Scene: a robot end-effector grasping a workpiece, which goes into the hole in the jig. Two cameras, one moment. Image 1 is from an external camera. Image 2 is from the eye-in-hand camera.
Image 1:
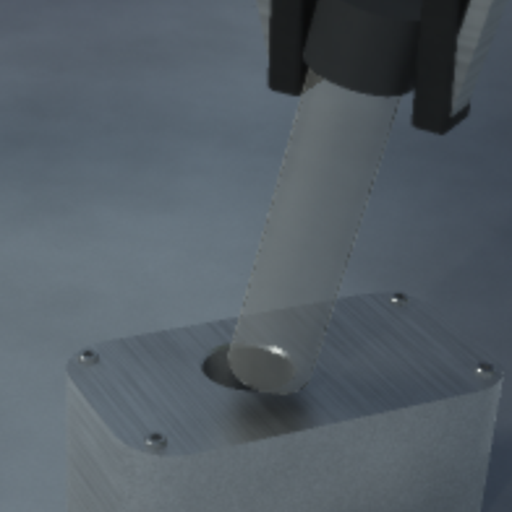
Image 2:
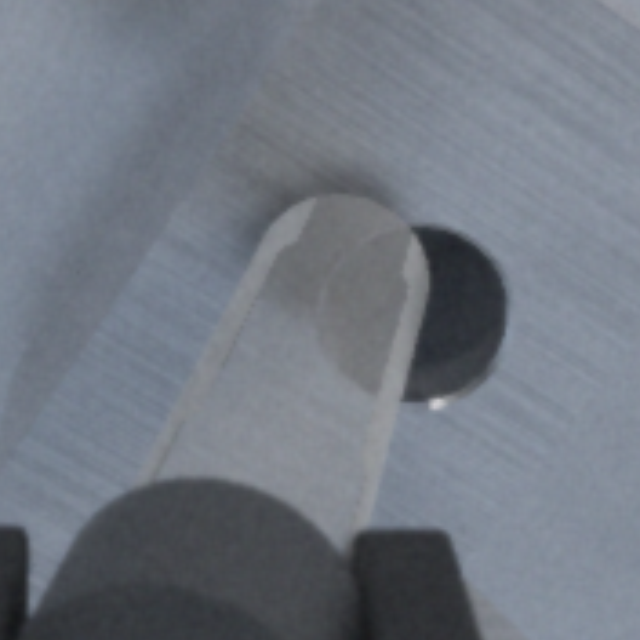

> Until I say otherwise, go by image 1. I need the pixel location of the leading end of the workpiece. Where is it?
[268, 371]
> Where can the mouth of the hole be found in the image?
[248, 366]
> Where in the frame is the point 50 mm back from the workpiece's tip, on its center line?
[342, 124]
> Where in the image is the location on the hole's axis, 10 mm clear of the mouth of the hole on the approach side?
[251, 318]
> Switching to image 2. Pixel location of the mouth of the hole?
[415, 318]
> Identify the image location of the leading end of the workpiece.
[342, 274]
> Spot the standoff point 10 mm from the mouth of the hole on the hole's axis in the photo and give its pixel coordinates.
[427, 359]
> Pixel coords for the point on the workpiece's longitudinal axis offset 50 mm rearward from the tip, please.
[239, 540]
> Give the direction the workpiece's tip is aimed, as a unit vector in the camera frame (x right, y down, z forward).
[0.15, -0.37, 0.92]
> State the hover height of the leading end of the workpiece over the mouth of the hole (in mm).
3.8 mm
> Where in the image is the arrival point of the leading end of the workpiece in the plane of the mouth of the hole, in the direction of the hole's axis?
[340, 261]
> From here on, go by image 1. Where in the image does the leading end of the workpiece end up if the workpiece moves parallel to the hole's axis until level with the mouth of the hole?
[266, 389]
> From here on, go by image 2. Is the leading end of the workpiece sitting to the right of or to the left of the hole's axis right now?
left
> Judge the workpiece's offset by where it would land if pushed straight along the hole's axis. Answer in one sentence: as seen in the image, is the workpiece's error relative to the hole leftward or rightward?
Its error is leftward.
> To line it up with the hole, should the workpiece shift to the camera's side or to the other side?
the other side
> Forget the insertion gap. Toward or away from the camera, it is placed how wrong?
Too much toward the camera
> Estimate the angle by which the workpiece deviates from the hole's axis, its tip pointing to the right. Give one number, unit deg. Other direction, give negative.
+11.2
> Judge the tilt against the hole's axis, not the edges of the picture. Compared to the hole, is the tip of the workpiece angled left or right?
Right.
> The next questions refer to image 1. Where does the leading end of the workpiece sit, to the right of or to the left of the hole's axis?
right
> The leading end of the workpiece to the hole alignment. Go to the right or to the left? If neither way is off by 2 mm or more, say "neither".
left
